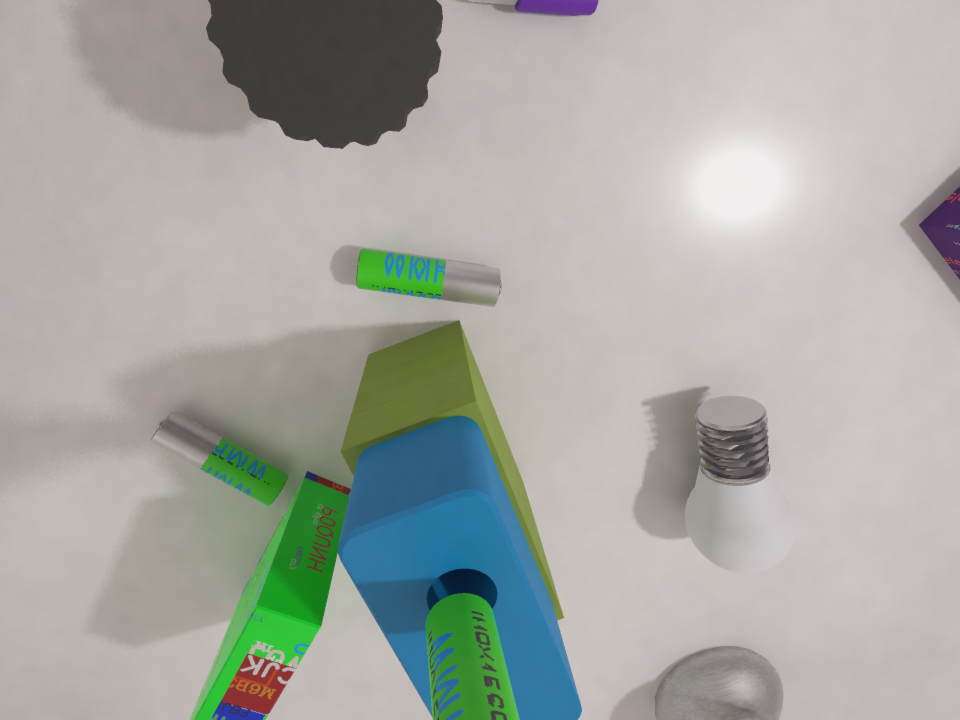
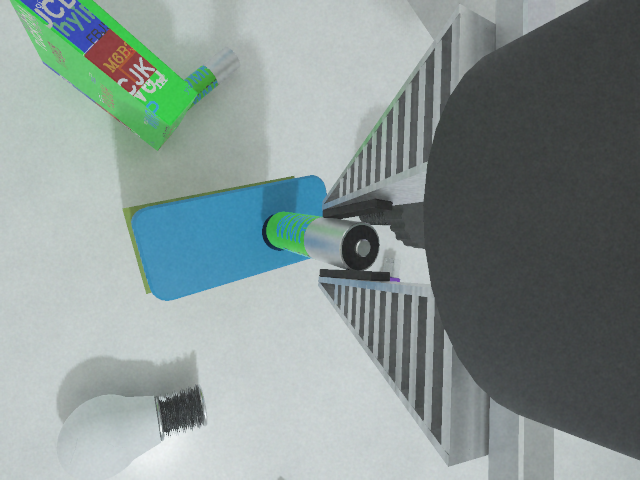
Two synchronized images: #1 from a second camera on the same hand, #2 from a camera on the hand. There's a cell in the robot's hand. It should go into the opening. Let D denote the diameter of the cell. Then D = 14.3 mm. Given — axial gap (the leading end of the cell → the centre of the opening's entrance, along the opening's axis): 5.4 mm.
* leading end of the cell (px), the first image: x=459, y=621
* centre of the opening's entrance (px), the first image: x=462, y=596
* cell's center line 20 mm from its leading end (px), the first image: x=473, y=704
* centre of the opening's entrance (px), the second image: x=280, y=231
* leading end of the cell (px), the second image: x=282, y=229
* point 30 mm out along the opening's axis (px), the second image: x=312, y=235
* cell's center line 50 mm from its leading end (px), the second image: x=361, y=247
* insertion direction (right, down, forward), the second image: [-0.46, -0.06, 0.89]
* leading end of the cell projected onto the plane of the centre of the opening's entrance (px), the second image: x=277, y=229
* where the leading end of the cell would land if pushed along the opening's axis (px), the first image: x=458, y=601

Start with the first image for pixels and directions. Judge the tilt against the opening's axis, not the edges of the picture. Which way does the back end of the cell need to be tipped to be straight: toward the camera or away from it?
The back end needs to be tipped away from the camera.

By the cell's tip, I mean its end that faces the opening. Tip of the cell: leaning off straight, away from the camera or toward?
Away

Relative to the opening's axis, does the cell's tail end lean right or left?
right

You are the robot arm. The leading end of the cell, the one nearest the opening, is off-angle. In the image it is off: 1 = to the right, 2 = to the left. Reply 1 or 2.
2

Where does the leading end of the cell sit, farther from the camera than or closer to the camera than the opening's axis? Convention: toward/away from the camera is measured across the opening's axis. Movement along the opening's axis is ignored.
farther

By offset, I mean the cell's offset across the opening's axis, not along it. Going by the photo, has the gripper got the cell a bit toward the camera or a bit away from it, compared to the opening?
A bit away from the camera, 1.0 mm.

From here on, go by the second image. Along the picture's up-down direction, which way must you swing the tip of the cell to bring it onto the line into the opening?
Downward

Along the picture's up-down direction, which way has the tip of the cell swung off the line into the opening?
Upward

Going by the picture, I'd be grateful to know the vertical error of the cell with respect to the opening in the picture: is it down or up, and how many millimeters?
Up, 0.9 mm

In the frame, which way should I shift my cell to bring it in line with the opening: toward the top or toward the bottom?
bottom
